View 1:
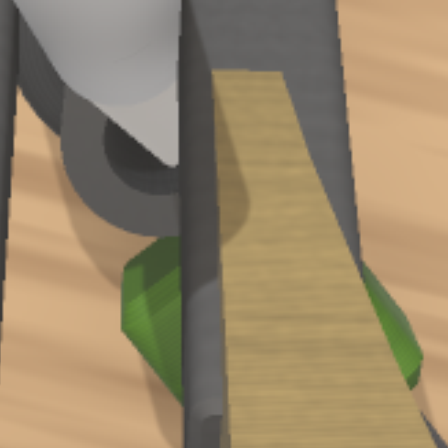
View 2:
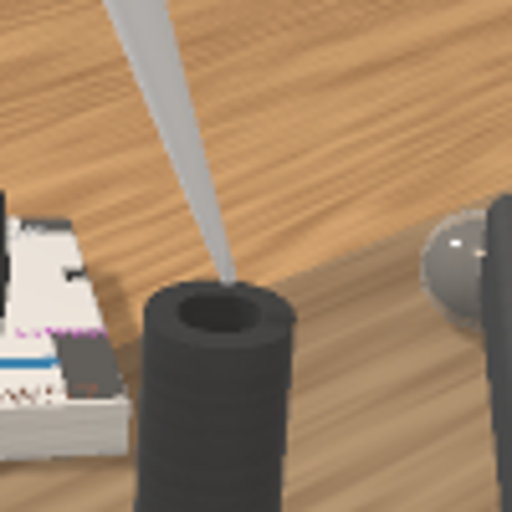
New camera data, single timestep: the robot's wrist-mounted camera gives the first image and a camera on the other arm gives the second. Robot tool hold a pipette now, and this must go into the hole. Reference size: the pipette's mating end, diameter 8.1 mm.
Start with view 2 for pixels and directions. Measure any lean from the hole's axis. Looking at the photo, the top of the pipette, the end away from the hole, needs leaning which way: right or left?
right
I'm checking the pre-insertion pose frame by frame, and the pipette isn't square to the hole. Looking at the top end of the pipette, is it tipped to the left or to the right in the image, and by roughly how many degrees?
To the left, about 21°
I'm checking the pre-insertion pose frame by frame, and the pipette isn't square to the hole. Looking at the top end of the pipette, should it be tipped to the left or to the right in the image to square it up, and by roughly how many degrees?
To the right, about 21°
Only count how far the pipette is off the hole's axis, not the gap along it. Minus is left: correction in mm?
-0.9 mm
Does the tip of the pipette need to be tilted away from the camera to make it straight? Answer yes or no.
yes
